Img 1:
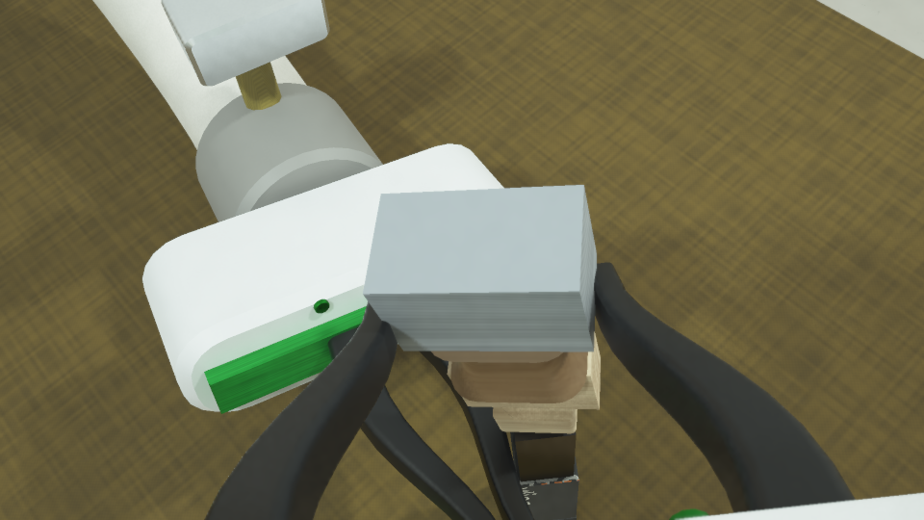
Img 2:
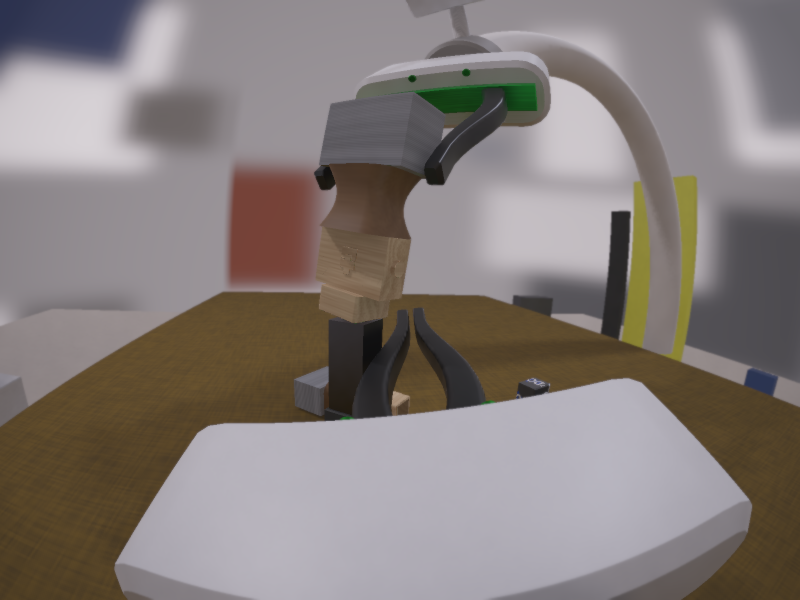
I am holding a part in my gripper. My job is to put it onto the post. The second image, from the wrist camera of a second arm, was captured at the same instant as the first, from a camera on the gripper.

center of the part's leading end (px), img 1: (539, 396)
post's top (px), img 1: (541, 409)
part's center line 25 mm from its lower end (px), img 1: (524, 360)
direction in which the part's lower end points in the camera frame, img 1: [0.23, 0.49, 0.84]
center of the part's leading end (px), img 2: (353, 313)
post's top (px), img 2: (356, 319)
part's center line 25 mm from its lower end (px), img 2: (361, 251)
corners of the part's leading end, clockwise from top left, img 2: (317, 308), (352, 304), (388, 317), (354, 324)
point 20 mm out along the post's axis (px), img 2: (357, 270)
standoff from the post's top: 2.9 mm
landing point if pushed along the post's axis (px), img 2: (352, 320)
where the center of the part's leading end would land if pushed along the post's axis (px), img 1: (539, 399)
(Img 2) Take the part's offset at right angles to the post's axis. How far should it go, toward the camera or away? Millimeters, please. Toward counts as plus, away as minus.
-2.4 mm
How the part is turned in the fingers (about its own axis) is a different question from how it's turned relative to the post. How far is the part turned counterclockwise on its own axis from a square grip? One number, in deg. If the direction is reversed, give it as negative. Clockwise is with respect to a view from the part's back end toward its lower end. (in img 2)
-11
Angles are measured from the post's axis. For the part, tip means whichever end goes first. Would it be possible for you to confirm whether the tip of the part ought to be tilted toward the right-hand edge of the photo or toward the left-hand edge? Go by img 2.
It ought to be tilted toward the right-hand edge.
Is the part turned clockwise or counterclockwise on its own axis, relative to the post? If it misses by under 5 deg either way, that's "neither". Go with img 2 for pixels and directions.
clockwise
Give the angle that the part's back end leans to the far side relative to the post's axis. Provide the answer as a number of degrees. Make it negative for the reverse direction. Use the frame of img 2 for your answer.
-4
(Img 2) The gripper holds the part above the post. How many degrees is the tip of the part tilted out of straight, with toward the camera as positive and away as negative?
-4°
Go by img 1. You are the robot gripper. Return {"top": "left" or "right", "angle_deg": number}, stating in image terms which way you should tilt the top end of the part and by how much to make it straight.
{"top": "right", "angle_deg": 8}
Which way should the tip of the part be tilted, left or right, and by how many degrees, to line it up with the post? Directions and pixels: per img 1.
Left, 8 degrees
